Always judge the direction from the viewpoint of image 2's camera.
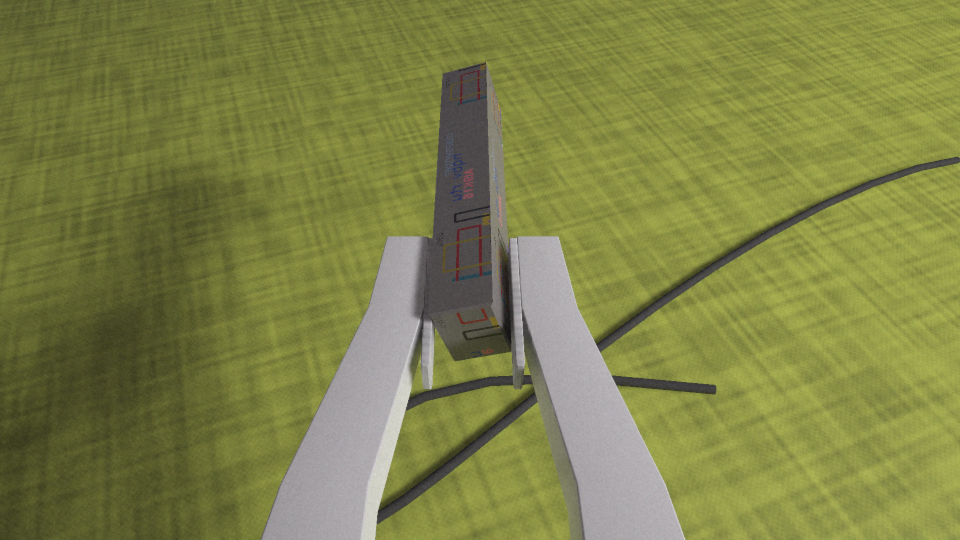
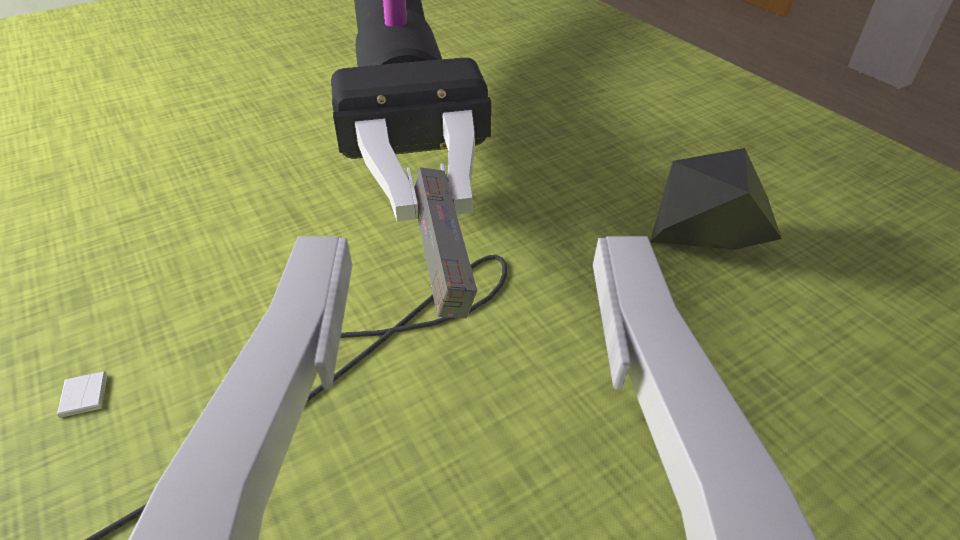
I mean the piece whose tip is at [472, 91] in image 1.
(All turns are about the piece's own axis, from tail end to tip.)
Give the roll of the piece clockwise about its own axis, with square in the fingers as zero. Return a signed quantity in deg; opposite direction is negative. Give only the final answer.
16
